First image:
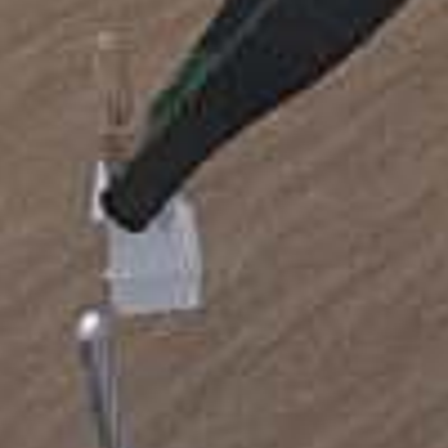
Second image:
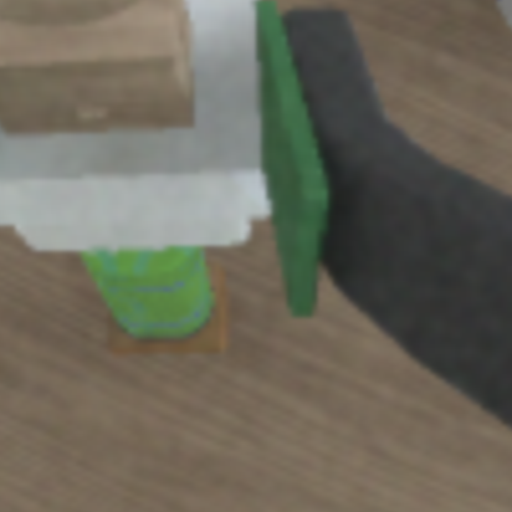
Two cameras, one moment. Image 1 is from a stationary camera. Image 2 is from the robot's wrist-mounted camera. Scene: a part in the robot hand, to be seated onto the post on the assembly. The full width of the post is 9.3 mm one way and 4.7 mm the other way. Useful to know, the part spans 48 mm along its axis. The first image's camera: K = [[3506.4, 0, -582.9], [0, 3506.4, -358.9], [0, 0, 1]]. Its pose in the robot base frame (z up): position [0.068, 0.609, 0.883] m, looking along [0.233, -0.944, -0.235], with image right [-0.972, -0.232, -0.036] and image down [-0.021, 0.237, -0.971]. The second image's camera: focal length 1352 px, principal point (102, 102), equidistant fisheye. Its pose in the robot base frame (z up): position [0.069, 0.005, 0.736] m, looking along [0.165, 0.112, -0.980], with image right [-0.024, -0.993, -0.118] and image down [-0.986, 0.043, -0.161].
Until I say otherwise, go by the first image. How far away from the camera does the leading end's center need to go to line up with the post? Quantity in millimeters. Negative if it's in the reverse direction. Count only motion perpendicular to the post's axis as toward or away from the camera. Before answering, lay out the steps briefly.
The first image: leading end at (159, 288), post at (89, 322)
The second image: leading end at (138, 168), post at (69, 48)
Let g be the gap along the axis, d the offset away from the first image's camera, and s the offset to the right in the first image
s ≈ 13.3 mm
In the first image it looks 3.7 mm out along the axis: 0.92 g + 0.4 d = 3.7
In the second image it looks 2.1 mm across the axis (right is positive): 0.98 d - 0.2 s = 2.1
Solving: g = 1.9 mm, d = 4.9 mm
Final answer: -4.9
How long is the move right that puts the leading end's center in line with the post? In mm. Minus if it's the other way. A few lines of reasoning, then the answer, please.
Leading end at (159, 288), post at (89, 322)
Gap along the axis ≈ 2.0 mm
Pushed straight on, it lands at (161, 298)
Its miss has a component of 75.6 px right
Scale that way ≈ 5.69 px/mm
Offset = 75.6 / 5.69 = 13.3 mm
Final answer: -13.3
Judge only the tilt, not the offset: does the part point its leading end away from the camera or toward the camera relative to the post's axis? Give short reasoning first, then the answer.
If it were straight, the part would be seen about 67° from end-on
It's seen about 64° from end-on
Its rear end leans 67 - 64 = 3° toward the camera, so its leading end points away from the camera
Final answer: Away
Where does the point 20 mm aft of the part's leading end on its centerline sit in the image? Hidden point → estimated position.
(137, 186)
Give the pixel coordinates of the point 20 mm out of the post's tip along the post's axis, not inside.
(67, 217)
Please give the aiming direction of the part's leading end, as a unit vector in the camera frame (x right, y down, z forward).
[0.25, 0.94, 0.22]
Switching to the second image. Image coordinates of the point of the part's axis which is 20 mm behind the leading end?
(100, 83)
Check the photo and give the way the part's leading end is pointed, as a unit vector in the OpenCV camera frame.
[0.17, 0.36, 0.92]
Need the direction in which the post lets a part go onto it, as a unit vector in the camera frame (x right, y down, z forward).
[0.12, 0.35, 0.93]
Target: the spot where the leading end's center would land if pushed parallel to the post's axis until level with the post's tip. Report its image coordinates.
(140, 174)
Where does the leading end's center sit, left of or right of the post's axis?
Right
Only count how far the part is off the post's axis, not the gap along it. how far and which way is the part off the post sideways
2.4 mm right
